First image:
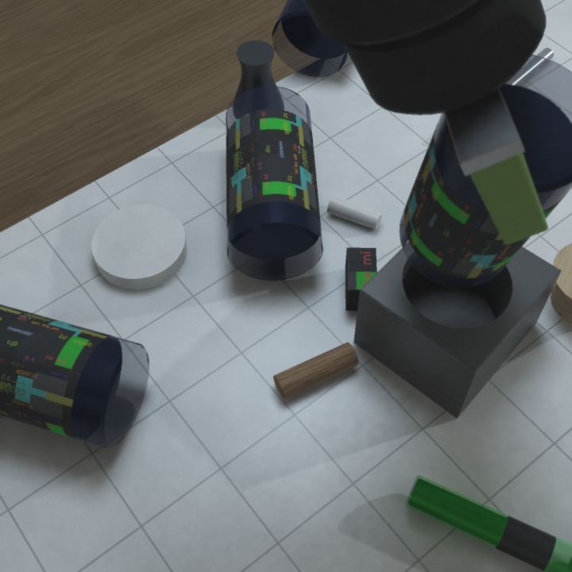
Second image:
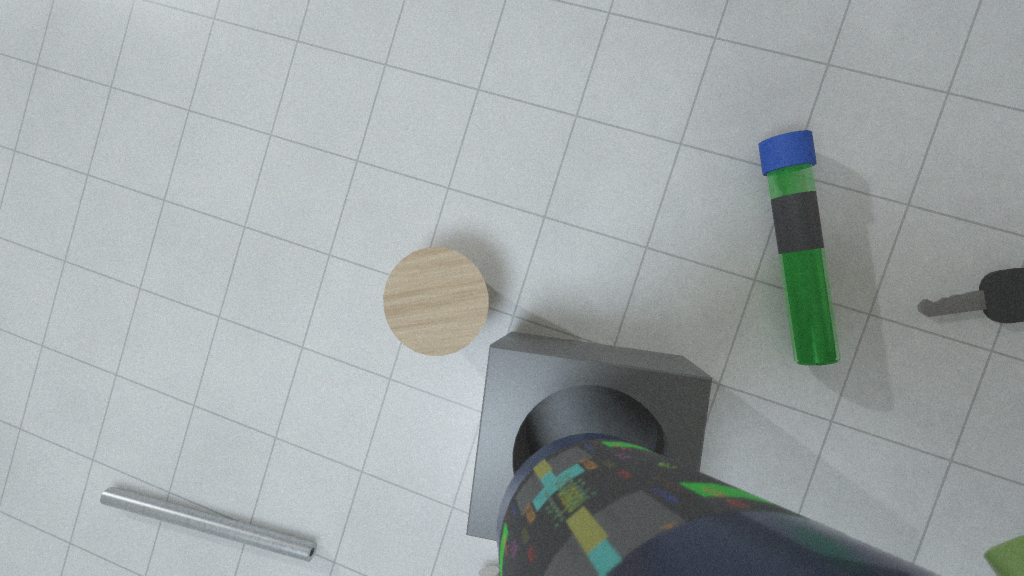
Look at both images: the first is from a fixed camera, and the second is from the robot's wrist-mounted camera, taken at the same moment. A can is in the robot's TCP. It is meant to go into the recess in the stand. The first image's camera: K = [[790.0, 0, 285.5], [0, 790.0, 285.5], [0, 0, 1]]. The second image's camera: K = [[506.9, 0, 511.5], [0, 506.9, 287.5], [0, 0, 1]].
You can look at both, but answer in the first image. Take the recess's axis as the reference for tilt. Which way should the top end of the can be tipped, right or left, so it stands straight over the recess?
It should be tipped left.

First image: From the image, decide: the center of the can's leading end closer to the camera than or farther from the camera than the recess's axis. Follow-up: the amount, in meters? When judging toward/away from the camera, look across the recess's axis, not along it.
0.002 m farther

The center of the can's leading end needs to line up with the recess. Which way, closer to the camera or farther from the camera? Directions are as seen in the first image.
closer

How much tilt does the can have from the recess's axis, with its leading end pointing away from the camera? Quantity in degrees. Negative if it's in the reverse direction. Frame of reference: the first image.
15

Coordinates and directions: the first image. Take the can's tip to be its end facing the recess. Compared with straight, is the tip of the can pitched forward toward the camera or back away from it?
The tip is pitched back away from the camera.
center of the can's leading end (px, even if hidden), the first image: (455, 234)
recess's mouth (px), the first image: (457, 281)
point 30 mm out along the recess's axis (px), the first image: (467, 248)
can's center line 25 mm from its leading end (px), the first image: (467, 215)
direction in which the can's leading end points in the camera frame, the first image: [-0.01, 0.30, 0.95]
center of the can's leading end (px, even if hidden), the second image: (591, 530)
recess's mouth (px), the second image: (590, 464)
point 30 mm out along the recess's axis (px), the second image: (591, 498)
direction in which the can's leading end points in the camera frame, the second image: [-0.07, 0.17, 0.98]
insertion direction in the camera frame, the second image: [0.15, -0.01, 0.99]
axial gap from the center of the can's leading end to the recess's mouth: 0.036 m
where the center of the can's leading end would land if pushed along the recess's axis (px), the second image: (590, 484)
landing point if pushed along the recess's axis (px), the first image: (444, 274)

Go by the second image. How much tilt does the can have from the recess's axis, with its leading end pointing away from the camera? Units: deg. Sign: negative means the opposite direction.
10
